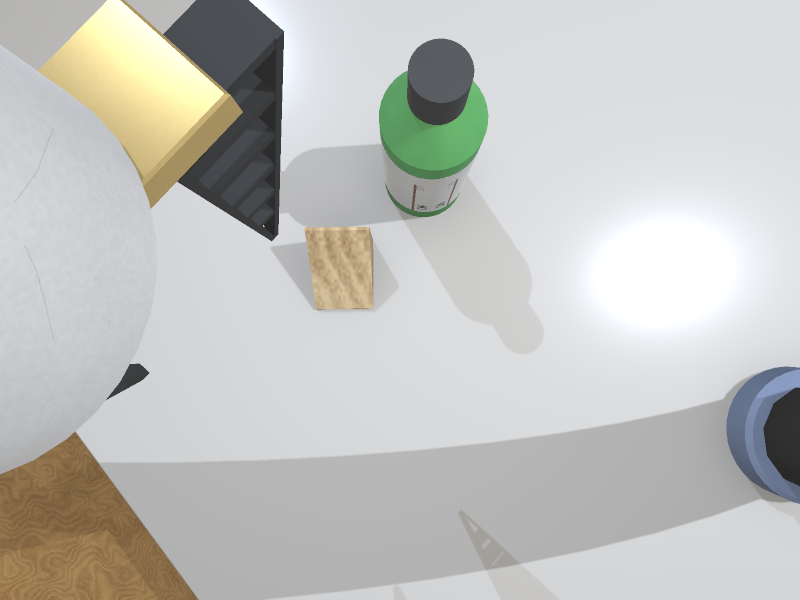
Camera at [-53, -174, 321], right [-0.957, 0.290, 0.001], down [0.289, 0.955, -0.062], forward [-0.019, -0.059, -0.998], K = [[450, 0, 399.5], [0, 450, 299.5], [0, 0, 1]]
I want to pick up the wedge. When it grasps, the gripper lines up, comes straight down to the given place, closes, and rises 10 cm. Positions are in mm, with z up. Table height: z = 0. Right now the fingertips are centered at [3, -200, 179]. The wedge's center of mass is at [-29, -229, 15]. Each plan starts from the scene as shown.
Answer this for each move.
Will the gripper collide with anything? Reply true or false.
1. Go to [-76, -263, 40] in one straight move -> true
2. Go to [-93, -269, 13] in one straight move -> true
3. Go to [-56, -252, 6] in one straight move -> true
